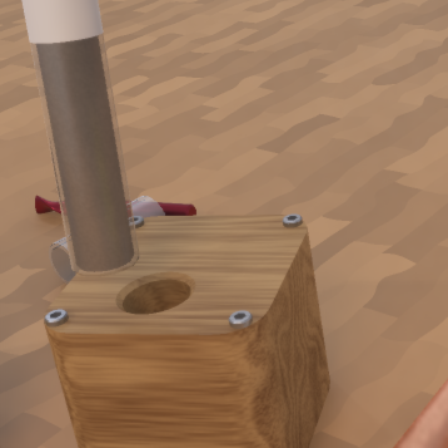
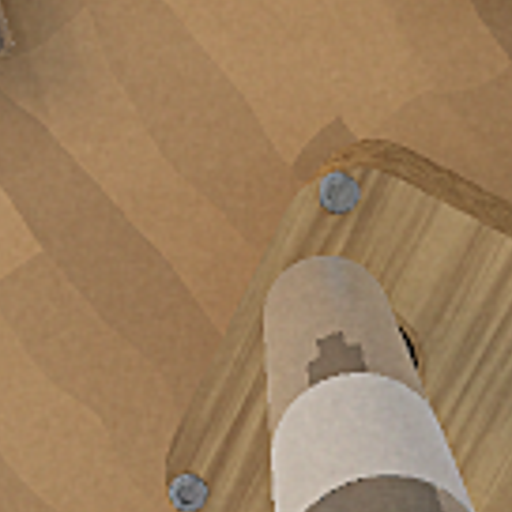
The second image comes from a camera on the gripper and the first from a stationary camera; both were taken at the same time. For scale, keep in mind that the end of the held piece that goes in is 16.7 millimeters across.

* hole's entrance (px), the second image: [355, 370]
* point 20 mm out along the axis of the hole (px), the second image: [347, 404]

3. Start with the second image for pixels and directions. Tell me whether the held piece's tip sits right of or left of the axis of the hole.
left

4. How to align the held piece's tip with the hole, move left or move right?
right
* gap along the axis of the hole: 12.7 mm
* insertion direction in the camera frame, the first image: [0.10, 0.91, 0.40]
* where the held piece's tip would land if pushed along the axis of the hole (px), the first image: [117, 308]
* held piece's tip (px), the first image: [106, 264]
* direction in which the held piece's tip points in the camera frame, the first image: [0.09, 0.96, 0.27]
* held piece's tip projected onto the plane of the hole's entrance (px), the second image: [332, 299]

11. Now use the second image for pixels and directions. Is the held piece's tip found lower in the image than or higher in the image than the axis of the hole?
higher

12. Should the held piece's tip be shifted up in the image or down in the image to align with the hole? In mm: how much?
down, 10.3 mm

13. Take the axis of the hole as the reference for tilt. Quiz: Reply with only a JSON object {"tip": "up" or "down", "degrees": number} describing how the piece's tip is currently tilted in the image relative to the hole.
{"tip": "up", "degrees": 2.9}
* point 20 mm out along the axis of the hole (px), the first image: [141, 224]
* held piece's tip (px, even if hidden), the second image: [326, 316]
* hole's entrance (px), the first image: [155, 292]
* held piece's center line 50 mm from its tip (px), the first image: [72, 69]

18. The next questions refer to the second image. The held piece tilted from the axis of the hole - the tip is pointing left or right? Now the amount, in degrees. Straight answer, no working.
left, 7.3°

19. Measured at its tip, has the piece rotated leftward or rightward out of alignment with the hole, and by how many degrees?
Leftward, 7.3°
